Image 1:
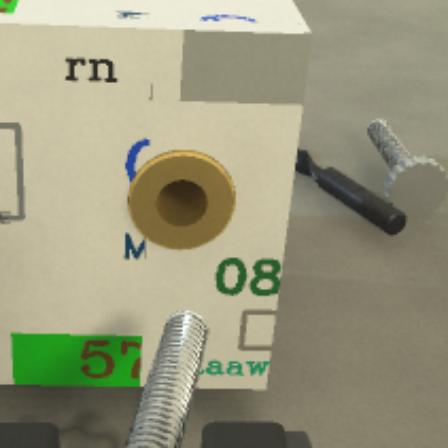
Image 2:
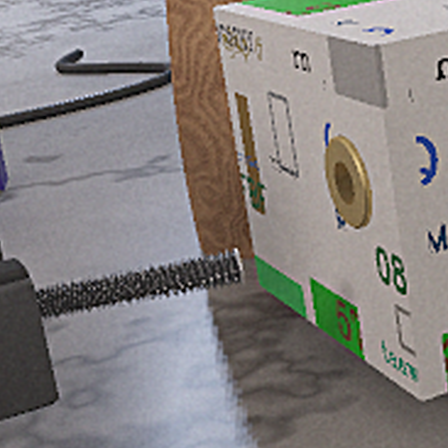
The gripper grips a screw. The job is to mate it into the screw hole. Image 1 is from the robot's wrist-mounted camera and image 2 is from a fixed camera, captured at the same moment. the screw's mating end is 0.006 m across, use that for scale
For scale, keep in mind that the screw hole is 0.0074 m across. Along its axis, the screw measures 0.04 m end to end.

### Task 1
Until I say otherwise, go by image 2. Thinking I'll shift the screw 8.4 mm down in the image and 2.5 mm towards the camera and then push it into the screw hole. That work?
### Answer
Not yet. That move goes the wrong way. Swing the screw's tail end 5.0° down in the image and 10.4° towards the camera, pivoting on its tip. Shift the screw 8.4 mm up in the image and 2.5 mm towards the camera. Then guide it straight in.
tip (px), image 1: (187, 328)
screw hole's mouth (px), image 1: (182, 203)
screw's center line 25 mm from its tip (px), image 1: (153, 444)
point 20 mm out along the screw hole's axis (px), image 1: (189, 271)
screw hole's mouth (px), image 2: (344, 183)
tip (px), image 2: (240, 266)
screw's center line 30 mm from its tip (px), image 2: (46, 303)
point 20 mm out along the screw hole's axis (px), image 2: (229, 213)
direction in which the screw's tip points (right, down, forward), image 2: [0.95, -0.17, 0.26]
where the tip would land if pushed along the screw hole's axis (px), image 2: (352, 233)
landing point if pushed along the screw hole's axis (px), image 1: (180, 256)
